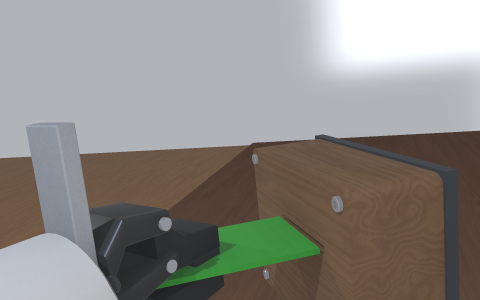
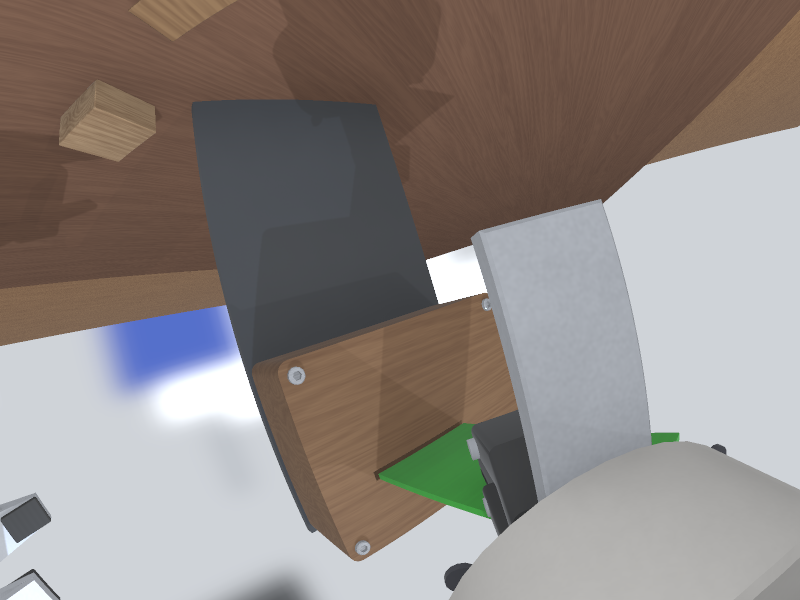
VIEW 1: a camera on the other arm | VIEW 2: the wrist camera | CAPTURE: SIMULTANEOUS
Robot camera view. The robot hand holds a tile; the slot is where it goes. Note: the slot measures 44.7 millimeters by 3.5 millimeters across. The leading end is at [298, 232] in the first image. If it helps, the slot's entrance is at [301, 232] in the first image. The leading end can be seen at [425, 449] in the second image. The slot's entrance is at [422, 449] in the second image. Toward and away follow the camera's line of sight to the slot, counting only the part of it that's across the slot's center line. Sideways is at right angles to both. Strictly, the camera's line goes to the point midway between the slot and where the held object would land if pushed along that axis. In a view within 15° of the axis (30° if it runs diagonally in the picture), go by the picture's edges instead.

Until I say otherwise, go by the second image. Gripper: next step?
It's lined up and straight, so slide it straight in.
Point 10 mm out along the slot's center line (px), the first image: [279, 236]
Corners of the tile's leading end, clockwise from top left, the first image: [280, 216], [320, 248], [320, 253], [280, 220]
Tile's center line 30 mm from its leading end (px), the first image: [231, 246]
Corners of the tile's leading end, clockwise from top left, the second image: [378, 473], [463, 422], [464, 427], [380, 479]
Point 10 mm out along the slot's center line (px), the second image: [440, 452]
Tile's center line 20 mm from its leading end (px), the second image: [462, 457]
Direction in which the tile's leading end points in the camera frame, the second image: [-0.57, 0.17, 0.80]
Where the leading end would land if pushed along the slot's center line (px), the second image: [422, 449]
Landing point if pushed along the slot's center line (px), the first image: [301, 232]
